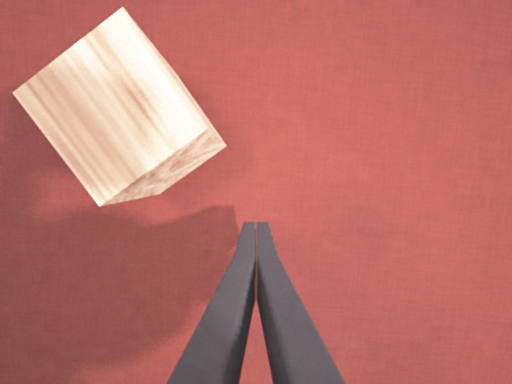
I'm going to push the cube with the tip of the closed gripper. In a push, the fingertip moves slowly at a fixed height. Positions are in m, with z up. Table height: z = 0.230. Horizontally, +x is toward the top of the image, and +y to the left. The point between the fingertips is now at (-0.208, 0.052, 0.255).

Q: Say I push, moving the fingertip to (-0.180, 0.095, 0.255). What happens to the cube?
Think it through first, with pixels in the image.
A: The push goes from (256, 242) to (147, 171).
In the image, it goes mostly left.
The center of mass is at (146, 125). Projected to the push's height, it's at (141, 123).
The push's line passes below the center of mass.
Pushing left, below the center of mass, turns it clockwise.
Answer: It slides, and turns clockwise by about 20° (seen from above).

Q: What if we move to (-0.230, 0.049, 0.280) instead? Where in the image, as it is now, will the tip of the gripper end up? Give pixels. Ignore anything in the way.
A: (269, 342)

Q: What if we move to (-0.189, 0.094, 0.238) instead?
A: (167, 191)

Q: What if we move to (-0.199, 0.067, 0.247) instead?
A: (223, 216)

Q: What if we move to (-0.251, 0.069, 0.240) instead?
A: (222, 317)
